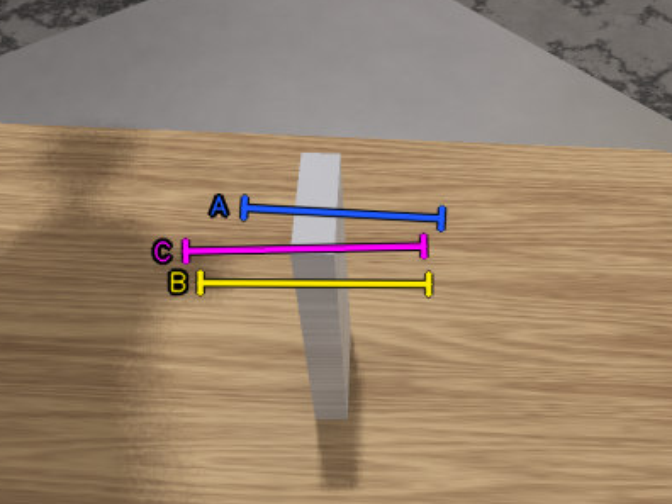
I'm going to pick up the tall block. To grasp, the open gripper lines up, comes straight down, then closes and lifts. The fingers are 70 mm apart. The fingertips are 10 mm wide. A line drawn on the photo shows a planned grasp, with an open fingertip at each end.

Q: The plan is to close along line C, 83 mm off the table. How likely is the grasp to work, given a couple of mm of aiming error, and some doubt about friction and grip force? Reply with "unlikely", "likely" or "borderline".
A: likely
